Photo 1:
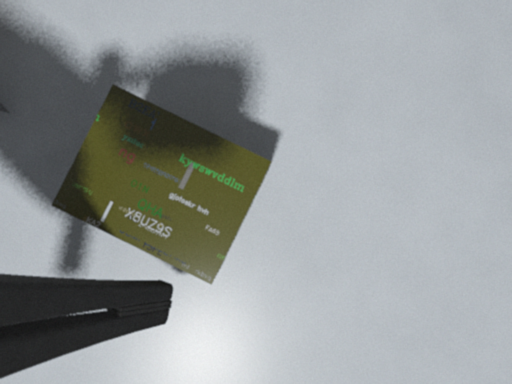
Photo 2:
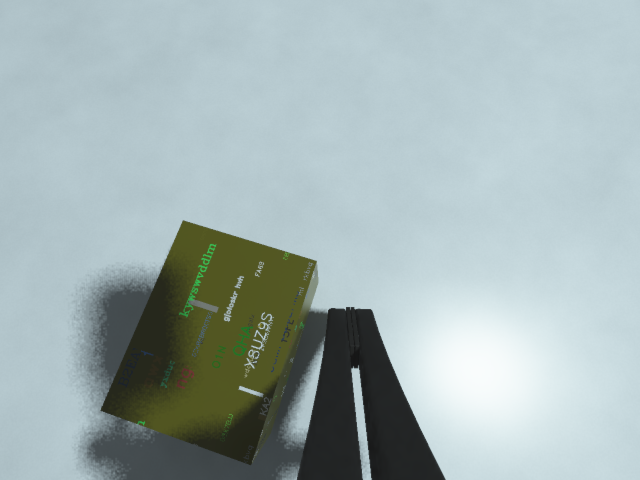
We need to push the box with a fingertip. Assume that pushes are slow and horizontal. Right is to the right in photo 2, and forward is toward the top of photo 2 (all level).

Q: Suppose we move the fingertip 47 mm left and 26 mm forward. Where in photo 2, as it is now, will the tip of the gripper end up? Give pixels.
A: [234, 253]

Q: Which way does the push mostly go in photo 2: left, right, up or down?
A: left

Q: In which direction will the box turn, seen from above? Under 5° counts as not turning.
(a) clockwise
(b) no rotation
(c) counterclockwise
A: c

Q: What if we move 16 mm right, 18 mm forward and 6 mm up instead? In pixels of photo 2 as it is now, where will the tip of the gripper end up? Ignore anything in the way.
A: [390, 269]

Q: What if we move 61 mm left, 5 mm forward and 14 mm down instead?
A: [208, 307]
